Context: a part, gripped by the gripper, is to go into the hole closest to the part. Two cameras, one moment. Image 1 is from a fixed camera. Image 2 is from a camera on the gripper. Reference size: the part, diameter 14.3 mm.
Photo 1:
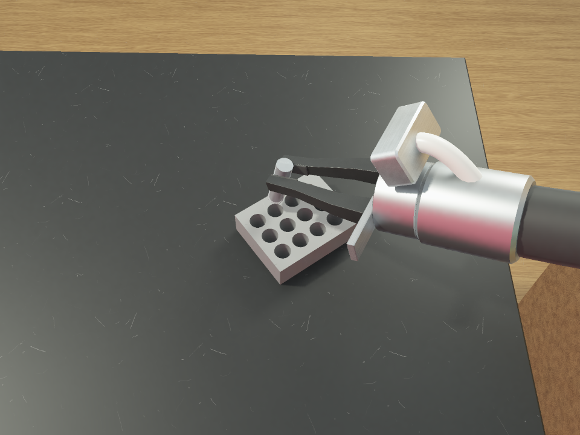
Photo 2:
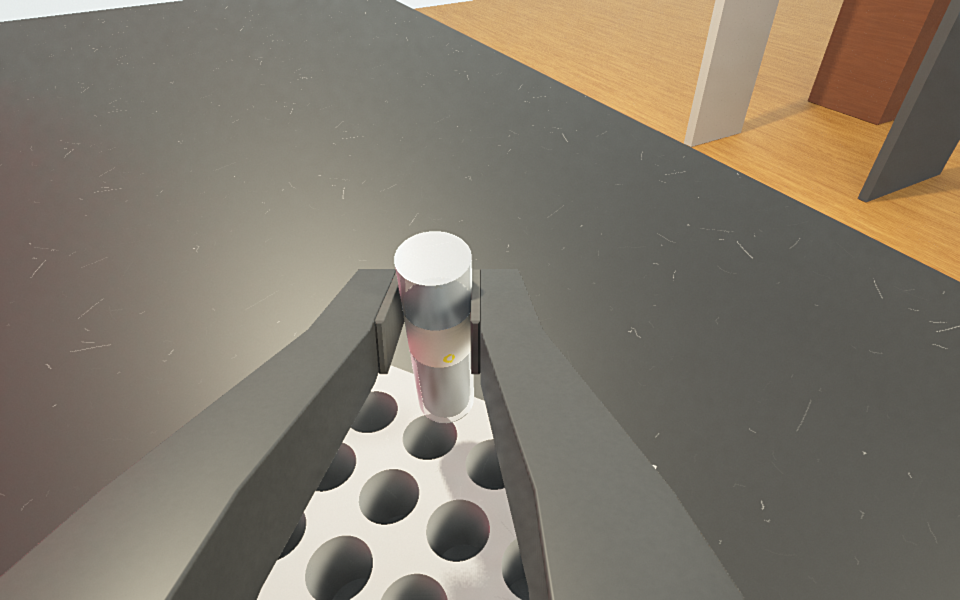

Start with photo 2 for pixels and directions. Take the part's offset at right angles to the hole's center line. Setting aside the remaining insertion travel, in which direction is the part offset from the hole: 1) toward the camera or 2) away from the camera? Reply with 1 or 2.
2
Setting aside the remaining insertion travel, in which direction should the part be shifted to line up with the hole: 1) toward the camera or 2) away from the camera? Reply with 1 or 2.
1
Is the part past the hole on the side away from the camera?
Yes
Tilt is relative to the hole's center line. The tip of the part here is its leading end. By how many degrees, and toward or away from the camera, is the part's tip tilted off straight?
9 degrees, away from the camera.
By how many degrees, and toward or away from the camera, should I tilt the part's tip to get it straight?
9 degrees, toward the camera.
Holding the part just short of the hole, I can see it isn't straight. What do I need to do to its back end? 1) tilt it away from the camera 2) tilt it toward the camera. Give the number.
1
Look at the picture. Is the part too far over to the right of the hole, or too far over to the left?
right
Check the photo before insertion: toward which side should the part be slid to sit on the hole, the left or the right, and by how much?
The left, 5.6 mm
